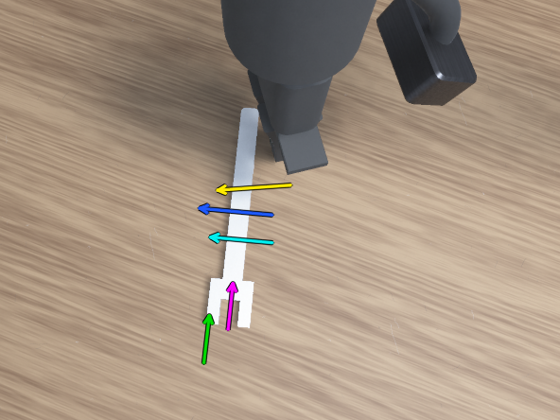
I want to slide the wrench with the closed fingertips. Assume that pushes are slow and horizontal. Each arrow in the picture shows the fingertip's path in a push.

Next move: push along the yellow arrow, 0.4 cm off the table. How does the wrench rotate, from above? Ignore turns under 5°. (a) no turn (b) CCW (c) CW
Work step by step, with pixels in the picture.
The push goes from (290, 185) to (217, 190).
In the picture, it goes mostly left.
The center of mass is at (238, 222).
The push's line passes above the center of mass.
Pushing left, above the center of mass, turns it counterclockwise.
Answer: b
